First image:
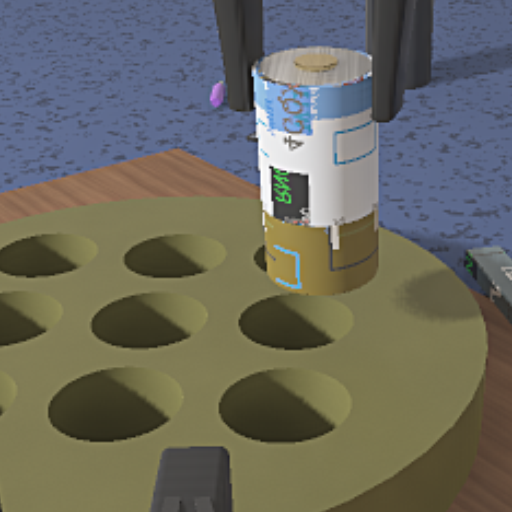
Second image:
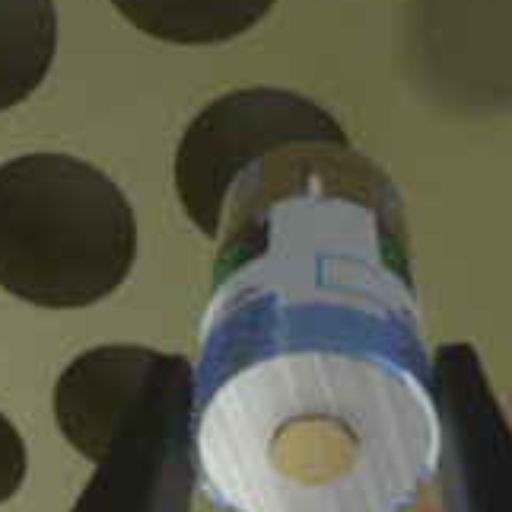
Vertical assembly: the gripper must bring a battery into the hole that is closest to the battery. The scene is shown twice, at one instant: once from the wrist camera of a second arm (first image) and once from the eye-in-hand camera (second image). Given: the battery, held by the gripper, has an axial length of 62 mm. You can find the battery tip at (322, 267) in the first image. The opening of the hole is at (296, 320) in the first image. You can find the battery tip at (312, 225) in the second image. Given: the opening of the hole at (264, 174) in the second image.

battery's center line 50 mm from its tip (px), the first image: (317, 105)
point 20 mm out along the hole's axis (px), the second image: (259, 214)
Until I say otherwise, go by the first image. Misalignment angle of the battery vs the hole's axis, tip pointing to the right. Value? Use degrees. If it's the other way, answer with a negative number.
1
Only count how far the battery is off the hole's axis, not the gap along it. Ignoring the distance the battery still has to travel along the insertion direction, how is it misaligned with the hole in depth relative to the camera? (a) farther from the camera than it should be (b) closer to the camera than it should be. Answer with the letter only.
b
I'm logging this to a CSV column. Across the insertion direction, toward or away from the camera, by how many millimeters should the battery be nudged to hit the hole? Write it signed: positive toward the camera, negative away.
-5
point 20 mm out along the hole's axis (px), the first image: (294, 262)
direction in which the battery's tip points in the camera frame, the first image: [0.01, 0.83, 0.56]
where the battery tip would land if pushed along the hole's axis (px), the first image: (323, 327)
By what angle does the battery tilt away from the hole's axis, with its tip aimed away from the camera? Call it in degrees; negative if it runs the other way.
4
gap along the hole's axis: 20 mm
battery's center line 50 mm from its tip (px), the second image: (313, 395)
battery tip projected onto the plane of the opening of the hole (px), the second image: (313, 182)
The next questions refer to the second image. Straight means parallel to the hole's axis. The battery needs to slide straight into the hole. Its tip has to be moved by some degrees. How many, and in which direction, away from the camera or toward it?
4 degrees, away from the camera.
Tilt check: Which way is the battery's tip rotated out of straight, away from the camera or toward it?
The tip is rotated 4° toward the camera.
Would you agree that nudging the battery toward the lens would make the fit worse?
No
